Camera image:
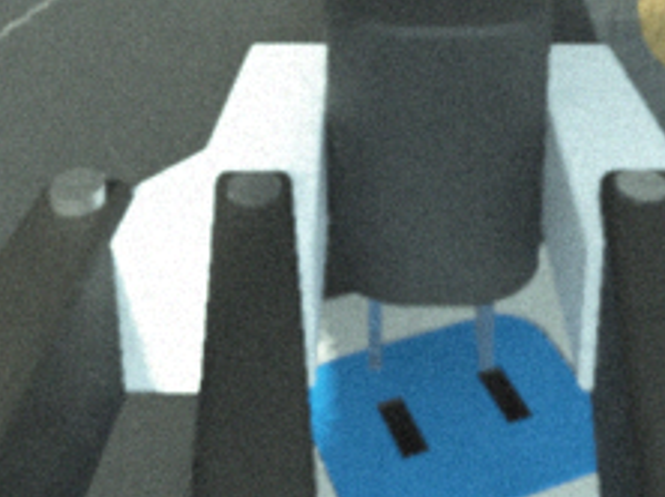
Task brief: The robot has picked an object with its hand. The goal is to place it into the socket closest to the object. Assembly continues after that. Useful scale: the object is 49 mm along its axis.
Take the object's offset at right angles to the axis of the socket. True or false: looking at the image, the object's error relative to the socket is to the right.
False
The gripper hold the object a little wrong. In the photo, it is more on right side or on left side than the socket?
Left side
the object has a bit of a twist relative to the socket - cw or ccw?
cw
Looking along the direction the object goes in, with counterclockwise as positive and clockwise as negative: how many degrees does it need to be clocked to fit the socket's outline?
22.0°
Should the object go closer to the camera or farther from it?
Closer
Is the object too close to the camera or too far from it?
Too far
